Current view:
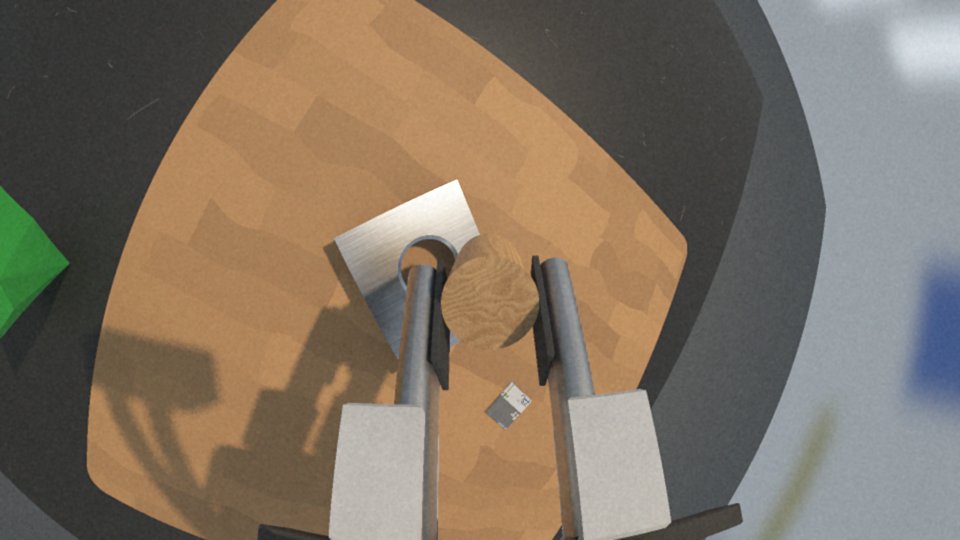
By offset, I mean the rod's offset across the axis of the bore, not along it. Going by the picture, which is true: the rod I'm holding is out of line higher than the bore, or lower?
higher

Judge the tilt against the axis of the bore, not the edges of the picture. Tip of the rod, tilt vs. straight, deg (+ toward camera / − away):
-25°

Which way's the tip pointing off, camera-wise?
Away from the camera.

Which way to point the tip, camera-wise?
Toward the camera.

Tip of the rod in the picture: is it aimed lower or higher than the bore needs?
higher

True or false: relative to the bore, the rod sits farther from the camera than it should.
True

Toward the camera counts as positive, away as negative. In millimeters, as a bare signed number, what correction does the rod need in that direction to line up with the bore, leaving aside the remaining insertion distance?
13
